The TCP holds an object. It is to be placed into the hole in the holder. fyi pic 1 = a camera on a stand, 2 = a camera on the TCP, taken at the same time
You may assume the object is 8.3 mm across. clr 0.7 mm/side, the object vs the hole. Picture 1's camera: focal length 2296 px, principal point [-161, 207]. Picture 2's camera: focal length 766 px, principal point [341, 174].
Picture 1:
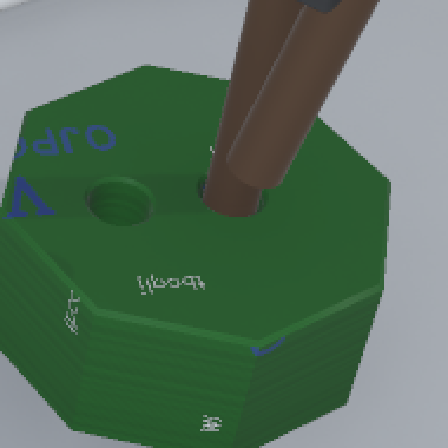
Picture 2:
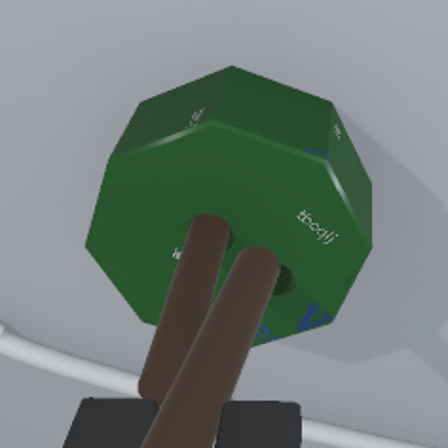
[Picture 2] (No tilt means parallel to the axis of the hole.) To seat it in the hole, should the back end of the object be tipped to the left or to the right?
right
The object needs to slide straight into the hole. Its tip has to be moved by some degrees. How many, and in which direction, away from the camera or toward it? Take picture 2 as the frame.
8 degrees, toward the camera.
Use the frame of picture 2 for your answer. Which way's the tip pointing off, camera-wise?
Away from the camera.
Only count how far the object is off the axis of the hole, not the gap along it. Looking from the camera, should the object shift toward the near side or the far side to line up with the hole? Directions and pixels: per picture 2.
Far side
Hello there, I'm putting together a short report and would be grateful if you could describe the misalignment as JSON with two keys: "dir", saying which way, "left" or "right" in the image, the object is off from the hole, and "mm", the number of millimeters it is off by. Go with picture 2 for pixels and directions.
{"dir": "left", "mm": 3.1}
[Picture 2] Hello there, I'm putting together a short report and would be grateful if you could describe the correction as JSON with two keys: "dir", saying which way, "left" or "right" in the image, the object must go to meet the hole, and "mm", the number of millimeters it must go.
{"dir": "right", "mm": 3.1}
